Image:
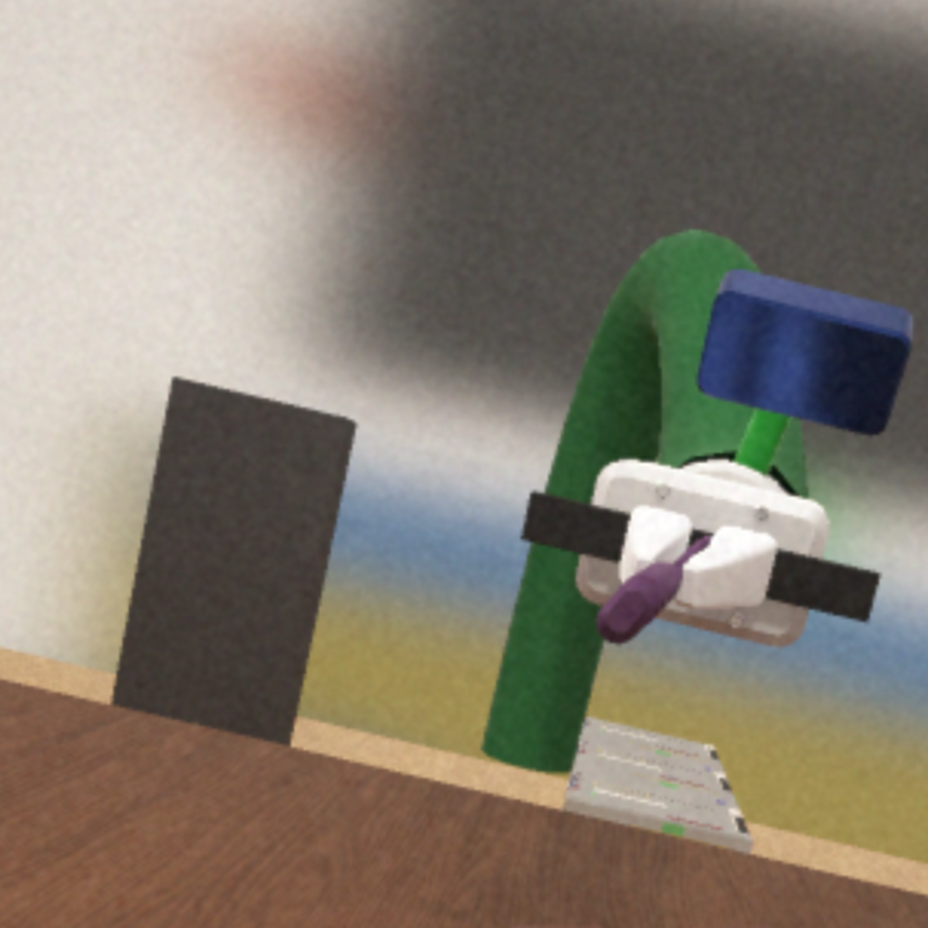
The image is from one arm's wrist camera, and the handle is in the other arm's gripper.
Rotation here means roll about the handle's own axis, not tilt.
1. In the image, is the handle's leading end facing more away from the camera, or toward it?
Toward

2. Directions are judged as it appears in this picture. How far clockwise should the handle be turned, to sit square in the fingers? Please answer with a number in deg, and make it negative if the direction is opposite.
-27

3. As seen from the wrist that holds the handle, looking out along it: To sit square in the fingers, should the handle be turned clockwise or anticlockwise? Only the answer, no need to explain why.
Clockwise
